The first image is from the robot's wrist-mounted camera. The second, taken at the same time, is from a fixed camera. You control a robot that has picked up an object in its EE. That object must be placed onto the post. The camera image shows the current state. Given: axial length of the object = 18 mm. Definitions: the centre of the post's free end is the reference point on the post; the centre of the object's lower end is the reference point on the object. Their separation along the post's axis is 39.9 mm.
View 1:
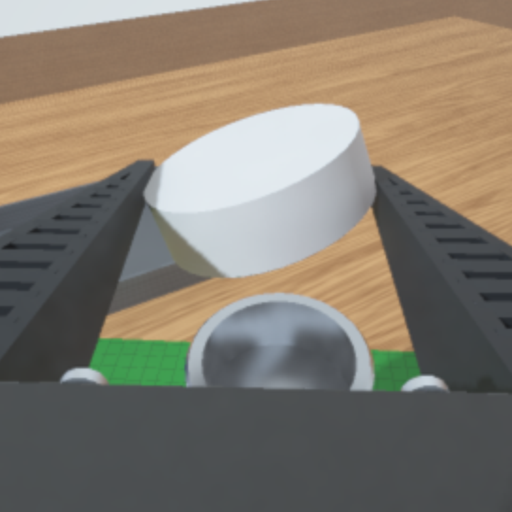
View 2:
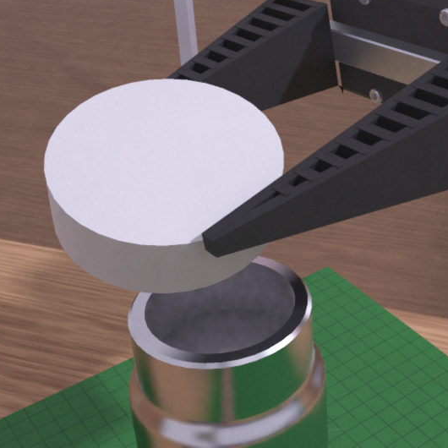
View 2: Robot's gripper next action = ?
Swing the object's tail end 4° left and 18° farther from the camera, pivoting on its leading end. Move the object 11 mm right and 8 mm farther from the camera. Then slide it straight on.
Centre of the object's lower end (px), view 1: [270, 209]
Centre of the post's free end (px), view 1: [278, 355]
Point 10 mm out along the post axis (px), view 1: [278, 329]
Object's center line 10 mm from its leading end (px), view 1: [258, 177]
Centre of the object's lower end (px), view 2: [168, 203]
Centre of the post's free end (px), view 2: [220, 303]
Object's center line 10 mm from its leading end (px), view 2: [167, 176]
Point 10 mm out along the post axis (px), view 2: [217, 274]
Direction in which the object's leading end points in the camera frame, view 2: [-0.10, 0.72, 0.68]
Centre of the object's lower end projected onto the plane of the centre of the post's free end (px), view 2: [184, 326]
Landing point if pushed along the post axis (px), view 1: [272, 320]
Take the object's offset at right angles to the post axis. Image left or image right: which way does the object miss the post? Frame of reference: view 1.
Image left
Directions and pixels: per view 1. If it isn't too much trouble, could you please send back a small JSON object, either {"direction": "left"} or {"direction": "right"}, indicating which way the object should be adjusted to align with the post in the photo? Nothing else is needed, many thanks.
{"direction": "right"}
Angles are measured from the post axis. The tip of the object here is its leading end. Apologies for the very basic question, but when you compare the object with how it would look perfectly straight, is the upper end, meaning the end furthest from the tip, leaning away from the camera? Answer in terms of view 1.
Yes
